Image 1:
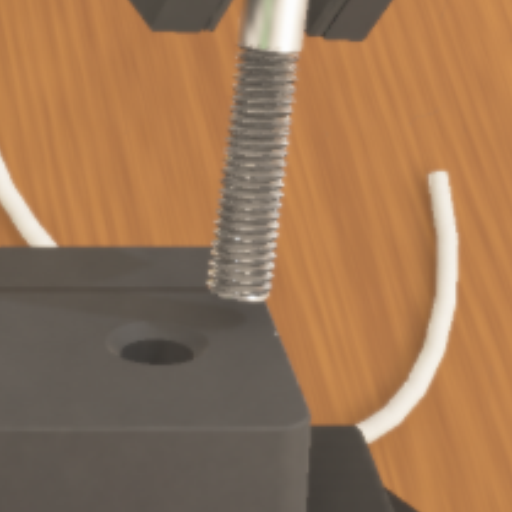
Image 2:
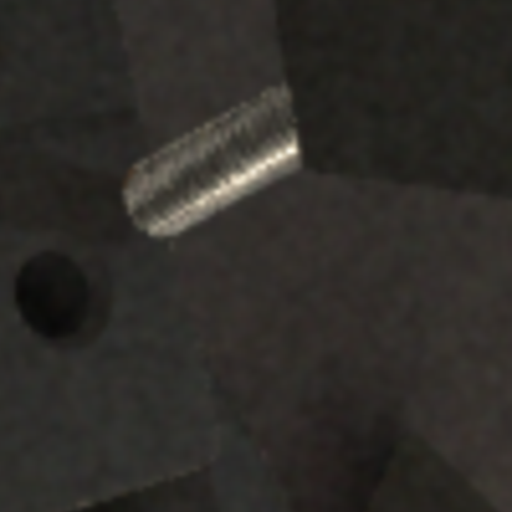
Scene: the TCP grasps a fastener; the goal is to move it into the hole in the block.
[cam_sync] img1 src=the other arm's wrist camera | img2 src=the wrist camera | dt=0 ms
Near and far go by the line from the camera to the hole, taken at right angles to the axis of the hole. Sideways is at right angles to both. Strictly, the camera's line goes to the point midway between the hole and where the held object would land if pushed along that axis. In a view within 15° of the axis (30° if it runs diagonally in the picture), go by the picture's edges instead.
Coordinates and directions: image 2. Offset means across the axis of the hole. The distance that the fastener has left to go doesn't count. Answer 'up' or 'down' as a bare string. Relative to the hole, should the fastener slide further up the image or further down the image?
down
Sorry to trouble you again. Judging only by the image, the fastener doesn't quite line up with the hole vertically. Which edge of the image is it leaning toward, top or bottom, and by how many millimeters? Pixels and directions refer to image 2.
Top, 3 mm
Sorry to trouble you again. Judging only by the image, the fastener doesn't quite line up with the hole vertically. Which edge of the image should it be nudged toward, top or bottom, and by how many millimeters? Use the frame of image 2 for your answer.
Bottom, 3 mm
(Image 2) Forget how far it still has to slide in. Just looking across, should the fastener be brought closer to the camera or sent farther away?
closer
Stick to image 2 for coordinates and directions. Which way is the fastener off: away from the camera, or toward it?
away
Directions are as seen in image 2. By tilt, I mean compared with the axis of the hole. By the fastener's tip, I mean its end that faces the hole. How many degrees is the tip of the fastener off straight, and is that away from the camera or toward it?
7°, toward the camera
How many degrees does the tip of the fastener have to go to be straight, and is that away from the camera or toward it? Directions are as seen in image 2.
7°, away from the camera
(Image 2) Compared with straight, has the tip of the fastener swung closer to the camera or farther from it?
closer
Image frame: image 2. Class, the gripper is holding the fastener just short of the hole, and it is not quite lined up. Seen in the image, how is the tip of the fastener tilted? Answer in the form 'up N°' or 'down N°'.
down 4°
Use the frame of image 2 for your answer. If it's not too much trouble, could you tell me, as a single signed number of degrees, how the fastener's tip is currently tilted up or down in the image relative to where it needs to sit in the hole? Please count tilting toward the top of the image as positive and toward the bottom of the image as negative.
-4°
